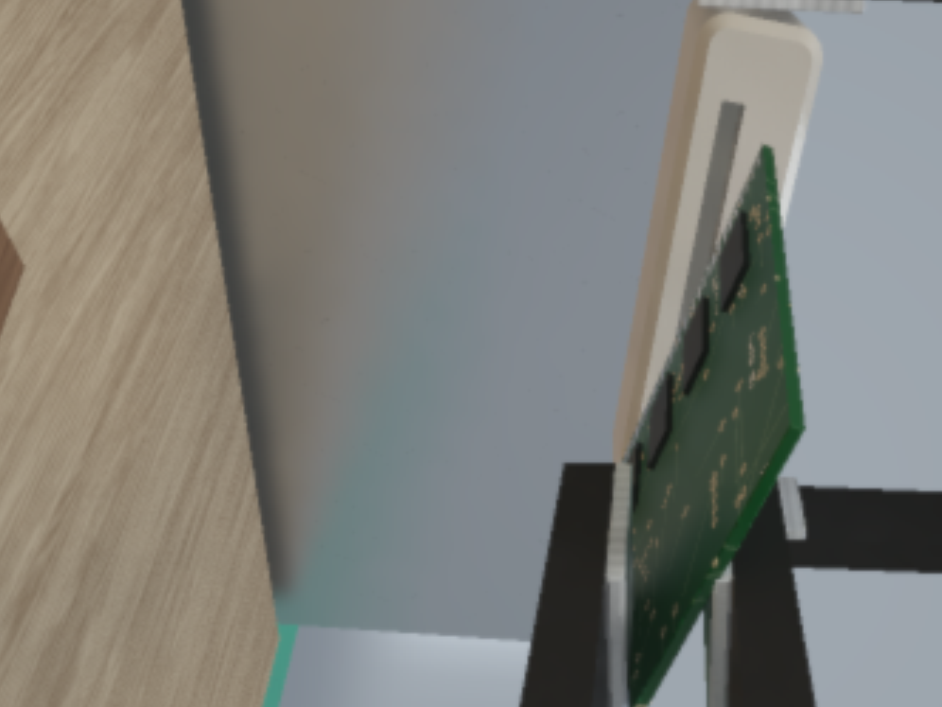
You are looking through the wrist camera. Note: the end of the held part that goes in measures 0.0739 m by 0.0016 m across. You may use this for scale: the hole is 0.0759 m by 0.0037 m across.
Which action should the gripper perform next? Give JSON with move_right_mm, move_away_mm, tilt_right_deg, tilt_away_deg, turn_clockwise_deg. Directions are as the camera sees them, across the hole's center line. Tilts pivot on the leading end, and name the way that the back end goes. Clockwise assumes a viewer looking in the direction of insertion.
{"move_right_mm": 2.5, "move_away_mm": 1.3, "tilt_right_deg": 4, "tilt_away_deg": -9, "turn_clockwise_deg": -10}
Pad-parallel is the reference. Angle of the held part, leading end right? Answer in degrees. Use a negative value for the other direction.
1
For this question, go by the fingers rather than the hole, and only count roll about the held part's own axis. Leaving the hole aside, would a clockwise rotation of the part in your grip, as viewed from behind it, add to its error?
Yes
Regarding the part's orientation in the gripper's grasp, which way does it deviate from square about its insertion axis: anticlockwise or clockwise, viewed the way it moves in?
Clockwise
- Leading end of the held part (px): (673, 355)
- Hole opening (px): (686, 333)
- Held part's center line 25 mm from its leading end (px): (669, 448)
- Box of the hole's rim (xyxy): [638, 100, 745, 523]
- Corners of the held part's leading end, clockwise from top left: (758, 153), (768, 157), (607, 513), (599, 510)
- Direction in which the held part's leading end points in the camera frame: [0.02, -0.65, 0.76]
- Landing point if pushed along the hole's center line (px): (671, 327)
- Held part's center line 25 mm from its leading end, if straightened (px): (679, 423)
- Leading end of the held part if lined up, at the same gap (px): (690, 360)
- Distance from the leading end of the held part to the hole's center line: 2.8 mm
